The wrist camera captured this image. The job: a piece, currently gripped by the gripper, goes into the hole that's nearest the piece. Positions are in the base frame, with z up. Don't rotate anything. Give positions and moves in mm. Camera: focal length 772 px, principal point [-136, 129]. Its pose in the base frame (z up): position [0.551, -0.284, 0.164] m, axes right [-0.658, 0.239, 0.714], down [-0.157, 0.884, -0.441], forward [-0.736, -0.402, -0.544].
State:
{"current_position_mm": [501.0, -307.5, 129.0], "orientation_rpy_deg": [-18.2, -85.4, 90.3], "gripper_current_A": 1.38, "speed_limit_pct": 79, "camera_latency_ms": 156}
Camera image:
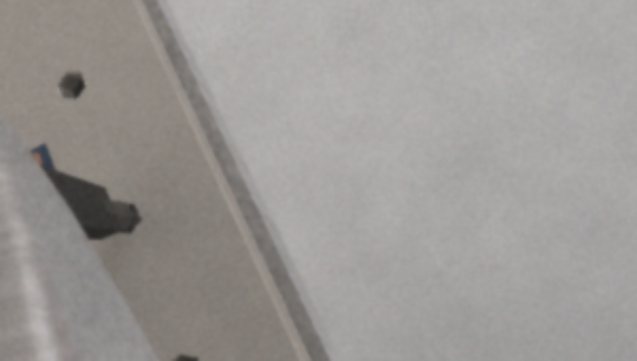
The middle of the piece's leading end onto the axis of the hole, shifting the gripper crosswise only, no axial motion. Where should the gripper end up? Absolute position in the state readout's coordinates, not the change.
[501.0, -307.5, 128.9]
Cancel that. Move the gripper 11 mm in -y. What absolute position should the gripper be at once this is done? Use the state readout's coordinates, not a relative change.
[501.0, -318.5, 129.0]
